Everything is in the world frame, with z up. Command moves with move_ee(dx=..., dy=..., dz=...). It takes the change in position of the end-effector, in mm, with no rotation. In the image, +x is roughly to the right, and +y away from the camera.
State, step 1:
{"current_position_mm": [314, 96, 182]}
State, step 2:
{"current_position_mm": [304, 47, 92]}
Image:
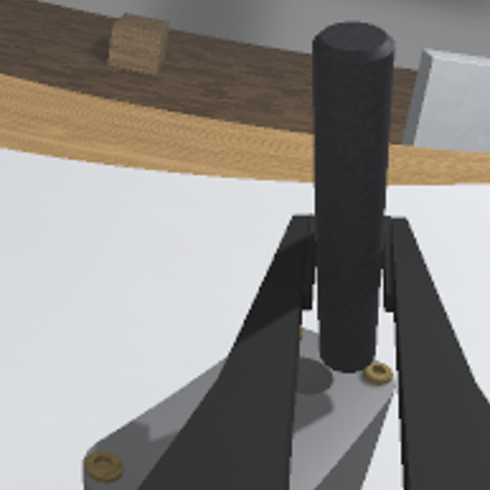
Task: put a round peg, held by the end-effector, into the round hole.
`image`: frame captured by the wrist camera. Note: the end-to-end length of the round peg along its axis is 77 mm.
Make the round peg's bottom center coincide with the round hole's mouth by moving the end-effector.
move_ee(dx=-8, dy=1, dz=-10)
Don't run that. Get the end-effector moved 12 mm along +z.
move_ee(dx=0, dy=0, dz=12)
